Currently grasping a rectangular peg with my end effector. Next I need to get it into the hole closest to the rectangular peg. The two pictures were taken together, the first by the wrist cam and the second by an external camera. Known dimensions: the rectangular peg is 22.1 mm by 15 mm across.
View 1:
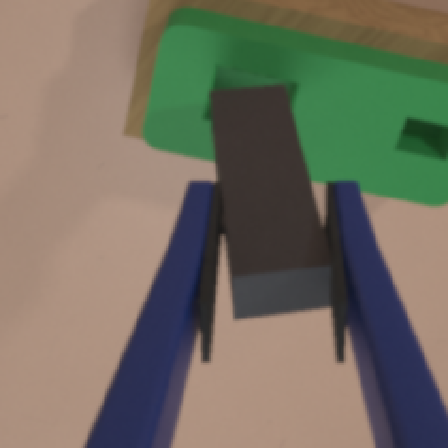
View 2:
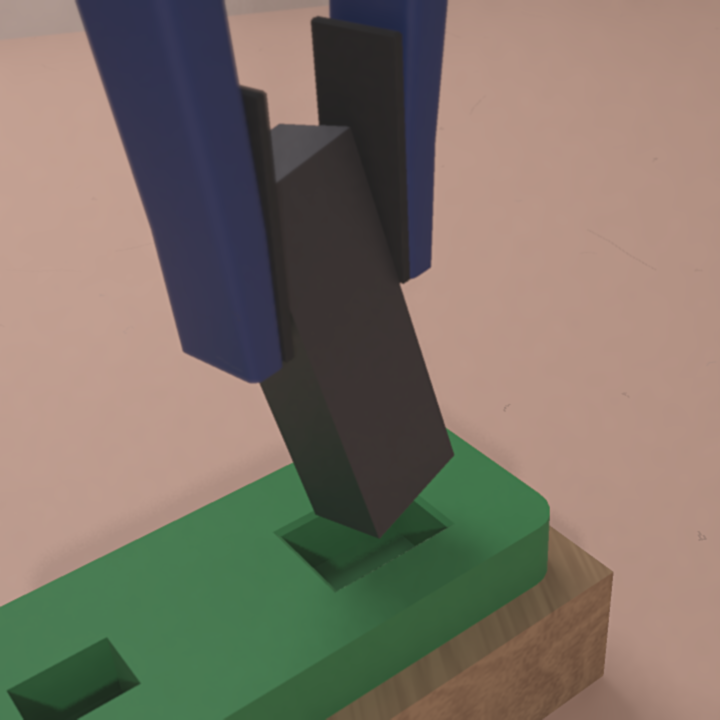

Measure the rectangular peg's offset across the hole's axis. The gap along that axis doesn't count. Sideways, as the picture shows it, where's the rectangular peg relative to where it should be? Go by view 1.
Too far left

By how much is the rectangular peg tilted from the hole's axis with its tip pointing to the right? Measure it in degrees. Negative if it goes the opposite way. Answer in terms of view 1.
-10

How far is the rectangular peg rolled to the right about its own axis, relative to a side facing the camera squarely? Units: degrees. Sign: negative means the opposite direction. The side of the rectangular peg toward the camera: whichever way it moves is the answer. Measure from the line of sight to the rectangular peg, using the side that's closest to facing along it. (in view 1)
8

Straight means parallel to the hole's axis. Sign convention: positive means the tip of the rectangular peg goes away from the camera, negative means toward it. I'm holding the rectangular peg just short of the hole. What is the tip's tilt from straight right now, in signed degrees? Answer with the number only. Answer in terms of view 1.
-9

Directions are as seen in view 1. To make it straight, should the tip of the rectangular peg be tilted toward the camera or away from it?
The tip should be tilted 9° away from the camera.

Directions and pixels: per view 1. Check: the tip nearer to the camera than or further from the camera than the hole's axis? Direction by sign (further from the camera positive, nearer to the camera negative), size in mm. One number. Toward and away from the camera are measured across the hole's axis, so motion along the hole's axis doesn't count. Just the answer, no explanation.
-5.4

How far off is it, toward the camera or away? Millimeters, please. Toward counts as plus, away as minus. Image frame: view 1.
+5.4 mm

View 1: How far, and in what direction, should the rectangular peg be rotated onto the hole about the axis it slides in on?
14 degrees clockwise
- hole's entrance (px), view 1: (250, 101)
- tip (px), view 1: (247, 106)
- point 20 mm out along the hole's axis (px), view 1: (248, 136)
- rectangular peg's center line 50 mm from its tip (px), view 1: (273, 243)
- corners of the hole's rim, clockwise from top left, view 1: (217, 67), (297, 85), (283, 133), (205, 117)
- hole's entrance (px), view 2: (363, 528)
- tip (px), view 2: (385, 484)
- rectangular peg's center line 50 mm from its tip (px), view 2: (295, 242)
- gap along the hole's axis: 12.7 mm
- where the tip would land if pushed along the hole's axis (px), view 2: (388, 538)
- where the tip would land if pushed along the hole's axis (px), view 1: (248, 86)
